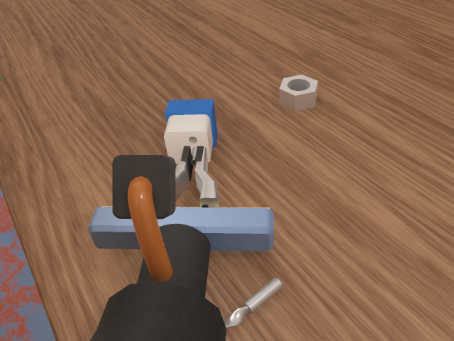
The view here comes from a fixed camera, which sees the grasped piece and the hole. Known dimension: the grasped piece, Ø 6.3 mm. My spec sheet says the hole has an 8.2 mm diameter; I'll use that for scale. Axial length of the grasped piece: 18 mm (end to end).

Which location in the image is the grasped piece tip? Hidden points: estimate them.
(196, 149)
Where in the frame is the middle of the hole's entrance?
(192, 140)
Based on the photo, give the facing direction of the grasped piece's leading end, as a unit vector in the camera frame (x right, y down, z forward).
[0.06, -0.67, 0.74]
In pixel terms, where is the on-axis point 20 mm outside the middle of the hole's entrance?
(190, 154)
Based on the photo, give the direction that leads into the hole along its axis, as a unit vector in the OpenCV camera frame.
[0.06, -0.67, 0.74]
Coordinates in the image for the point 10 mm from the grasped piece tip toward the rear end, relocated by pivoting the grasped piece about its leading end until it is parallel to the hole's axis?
(195, 156)
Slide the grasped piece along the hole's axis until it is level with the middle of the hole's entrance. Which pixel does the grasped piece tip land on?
(197, 141)
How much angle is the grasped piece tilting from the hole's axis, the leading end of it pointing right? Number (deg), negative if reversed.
0
